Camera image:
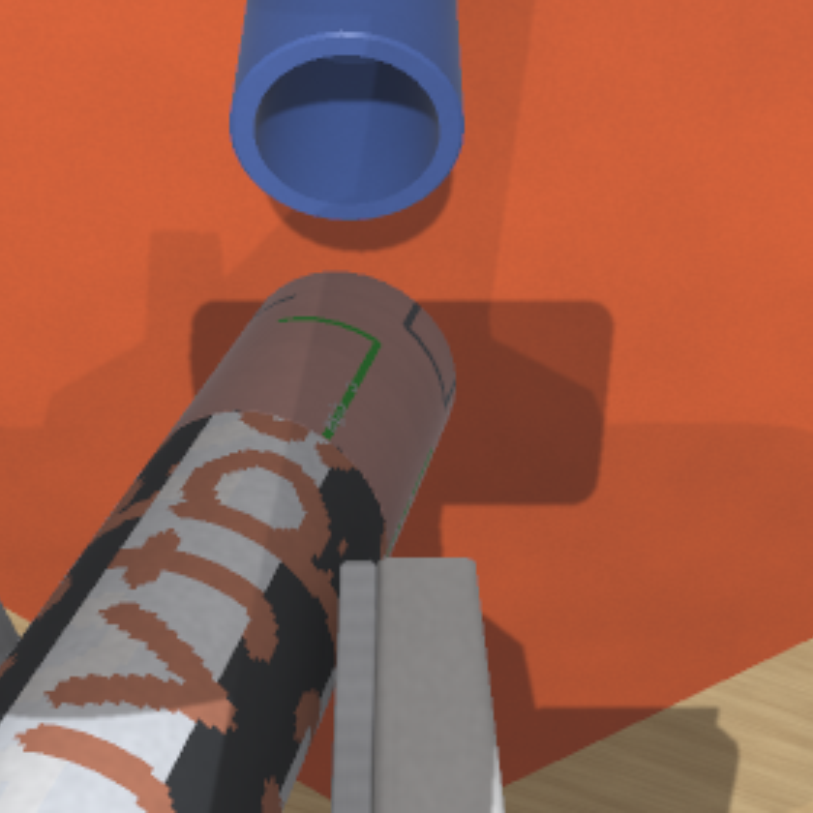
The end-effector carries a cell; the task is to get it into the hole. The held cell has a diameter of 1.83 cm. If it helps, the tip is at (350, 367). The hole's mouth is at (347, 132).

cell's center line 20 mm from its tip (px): (273, 504)
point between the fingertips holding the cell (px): (176, 605)
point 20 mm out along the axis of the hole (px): (341, 263)
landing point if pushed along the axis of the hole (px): (358, 131)
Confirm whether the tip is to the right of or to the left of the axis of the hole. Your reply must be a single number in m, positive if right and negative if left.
0.0012
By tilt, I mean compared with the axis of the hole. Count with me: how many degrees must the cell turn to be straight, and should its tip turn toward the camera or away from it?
14 degrees, toward the camera.
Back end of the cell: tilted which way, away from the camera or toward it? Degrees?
Toward the camera, 14°
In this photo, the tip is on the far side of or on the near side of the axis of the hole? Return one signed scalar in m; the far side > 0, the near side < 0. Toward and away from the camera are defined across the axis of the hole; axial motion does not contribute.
-0.0001
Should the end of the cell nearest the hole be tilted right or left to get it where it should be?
left
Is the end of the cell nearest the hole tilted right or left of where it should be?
right
